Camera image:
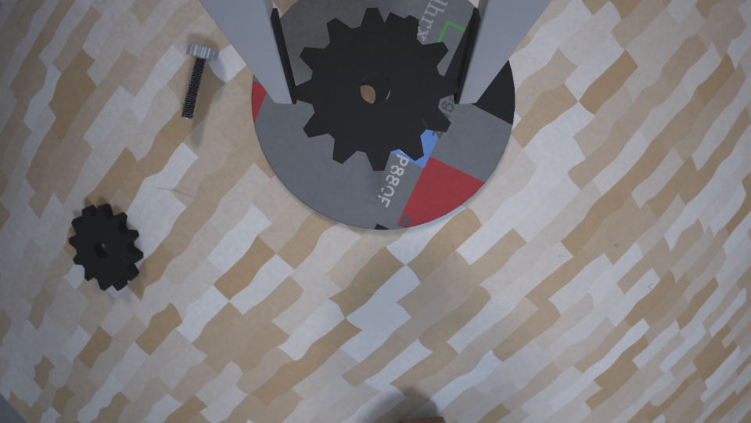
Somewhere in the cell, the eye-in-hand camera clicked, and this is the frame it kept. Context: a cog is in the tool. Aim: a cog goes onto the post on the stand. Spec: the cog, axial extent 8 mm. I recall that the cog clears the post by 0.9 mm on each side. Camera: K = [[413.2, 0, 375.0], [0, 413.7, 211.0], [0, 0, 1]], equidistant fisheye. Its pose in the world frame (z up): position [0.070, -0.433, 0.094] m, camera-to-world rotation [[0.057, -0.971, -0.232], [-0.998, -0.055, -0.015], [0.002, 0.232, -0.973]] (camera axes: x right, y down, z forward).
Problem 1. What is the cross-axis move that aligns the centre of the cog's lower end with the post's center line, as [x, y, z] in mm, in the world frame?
[-0.4, 3.3, 0.0]

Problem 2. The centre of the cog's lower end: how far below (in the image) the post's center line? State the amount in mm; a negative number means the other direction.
0

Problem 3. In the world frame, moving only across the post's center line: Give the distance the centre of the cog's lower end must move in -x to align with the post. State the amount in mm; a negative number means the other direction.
0

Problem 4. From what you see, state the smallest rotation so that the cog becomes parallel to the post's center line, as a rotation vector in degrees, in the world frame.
[0, 0, 0]

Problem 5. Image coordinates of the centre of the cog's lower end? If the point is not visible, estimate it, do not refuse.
(375, 89)

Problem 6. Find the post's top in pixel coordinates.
(365, 94)

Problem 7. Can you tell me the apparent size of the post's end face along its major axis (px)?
19

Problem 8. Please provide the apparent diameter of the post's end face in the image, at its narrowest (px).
19

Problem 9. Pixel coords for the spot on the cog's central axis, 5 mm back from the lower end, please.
(375, 88)

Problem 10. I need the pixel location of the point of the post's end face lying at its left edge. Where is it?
(356, 94)

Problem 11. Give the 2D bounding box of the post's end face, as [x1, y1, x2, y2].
[356, 85, 375, 104]

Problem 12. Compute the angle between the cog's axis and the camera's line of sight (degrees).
3.4

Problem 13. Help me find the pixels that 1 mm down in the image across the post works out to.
2.8

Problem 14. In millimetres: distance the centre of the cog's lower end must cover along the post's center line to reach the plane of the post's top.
Unclear from nearly end-on: probably 16 to 31 mm. A side view would settle it.

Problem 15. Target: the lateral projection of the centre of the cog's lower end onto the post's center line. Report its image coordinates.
(364, 90)

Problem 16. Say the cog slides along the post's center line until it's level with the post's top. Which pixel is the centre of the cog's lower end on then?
(375, 94)
